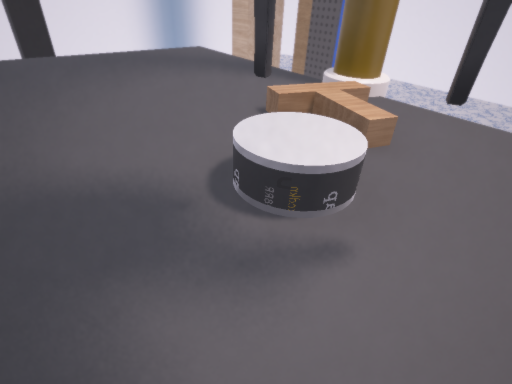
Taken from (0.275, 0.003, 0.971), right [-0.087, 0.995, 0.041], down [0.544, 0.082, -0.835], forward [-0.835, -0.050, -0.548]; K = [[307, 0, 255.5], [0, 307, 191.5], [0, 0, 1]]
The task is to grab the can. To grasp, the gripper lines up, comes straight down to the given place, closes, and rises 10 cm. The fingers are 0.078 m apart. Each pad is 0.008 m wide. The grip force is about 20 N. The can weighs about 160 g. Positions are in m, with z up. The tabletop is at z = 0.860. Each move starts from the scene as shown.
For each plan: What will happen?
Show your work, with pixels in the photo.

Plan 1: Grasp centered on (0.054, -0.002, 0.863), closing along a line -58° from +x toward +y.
Open fingertips: (222, 161) and (308, 145)
Their height above the table: 0.003 m
Way in: clear.
The fingers overlap it by 0.032 m from their tips.
They only catch its edge, so the first finger pushes it aside.
Answer: A finger catches its edge, and pushes it aside.

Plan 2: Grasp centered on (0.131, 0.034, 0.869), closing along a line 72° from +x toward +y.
Open fingertips: (261, 191) and (397, 228)
Their height above the table: 0.009 m
Way in: a finger hits the can at (260, 155).
Answer: A finger hits the can on the way in.
